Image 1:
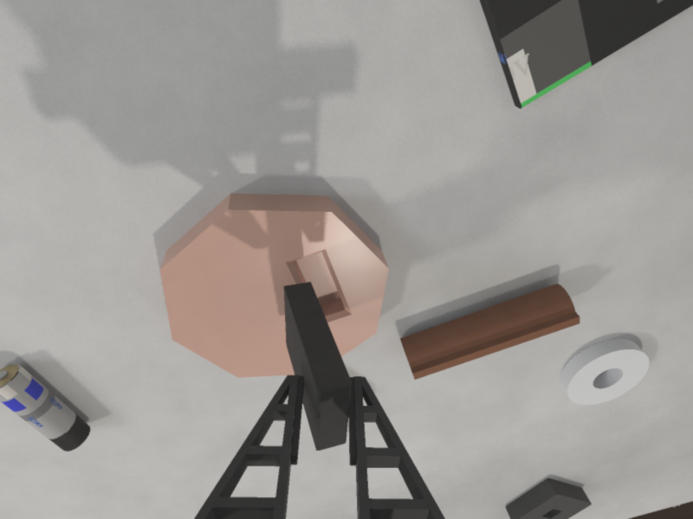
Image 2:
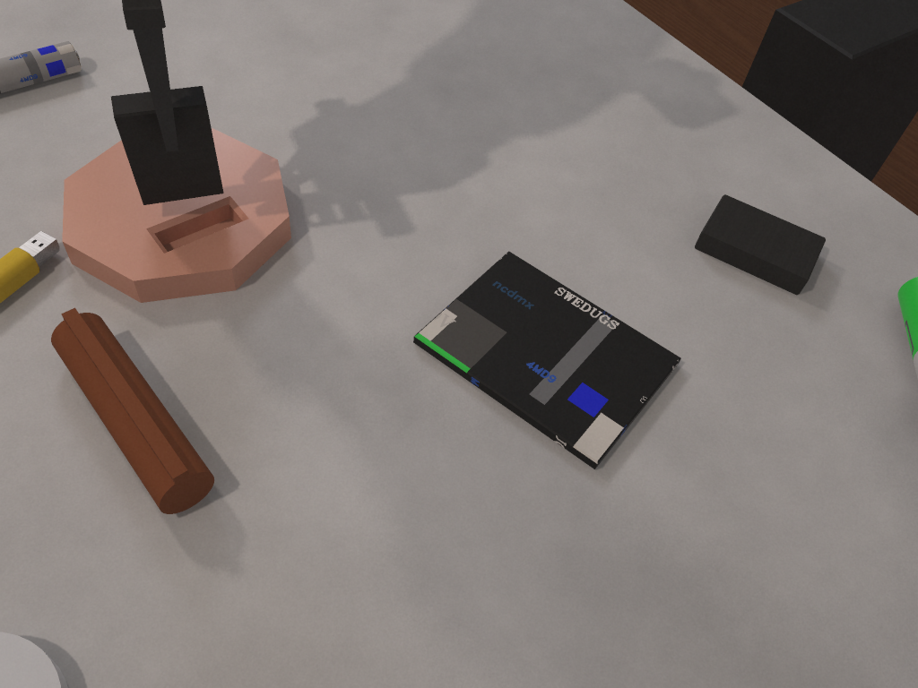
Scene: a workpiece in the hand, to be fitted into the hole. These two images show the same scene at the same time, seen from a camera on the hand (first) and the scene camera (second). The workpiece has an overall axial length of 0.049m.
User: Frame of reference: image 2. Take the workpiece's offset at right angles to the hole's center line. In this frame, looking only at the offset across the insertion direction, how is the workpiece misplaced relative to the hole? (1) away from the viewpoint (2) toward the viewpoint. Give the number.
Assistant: 1
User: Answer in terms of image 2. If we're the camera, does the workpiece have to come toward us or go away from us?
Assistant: toward us
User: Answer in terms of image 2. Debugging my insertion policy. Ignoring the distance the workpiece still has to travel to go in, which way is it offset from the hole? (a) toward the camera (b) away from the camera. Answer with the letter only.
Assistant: b
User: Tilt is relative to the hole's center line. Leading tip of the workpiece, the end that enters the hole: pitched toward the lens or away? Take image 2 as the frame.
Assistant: Away
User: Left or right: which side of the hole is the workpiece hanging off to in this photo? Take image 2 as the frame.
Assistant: left
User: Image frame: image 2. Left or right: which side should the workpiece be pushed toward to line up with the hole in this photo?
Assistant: right
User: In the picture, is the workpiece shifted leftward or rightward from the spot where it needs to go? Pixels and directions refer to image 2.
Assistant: It's shifted leftward.
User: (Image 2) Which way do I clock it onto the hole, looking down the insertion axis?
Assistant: Counterclockwise
